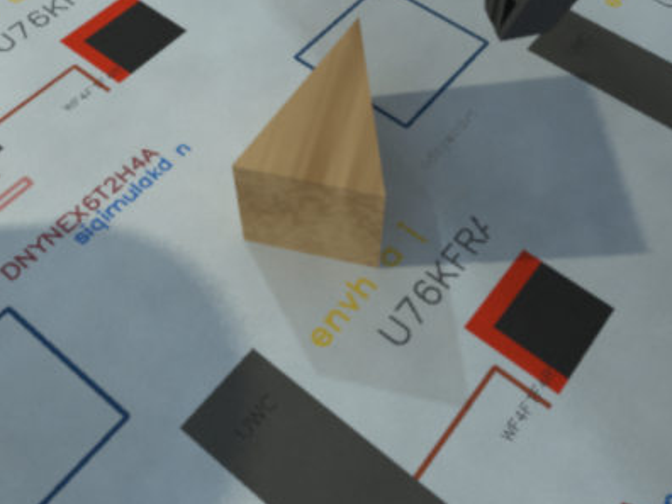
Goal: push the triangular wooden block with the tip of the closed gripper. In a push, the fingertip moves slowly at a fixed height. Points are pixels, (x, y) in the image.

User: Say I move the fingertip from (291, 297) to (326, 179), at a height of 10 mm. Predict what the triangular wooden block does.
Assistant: It slides along with almost no turn.
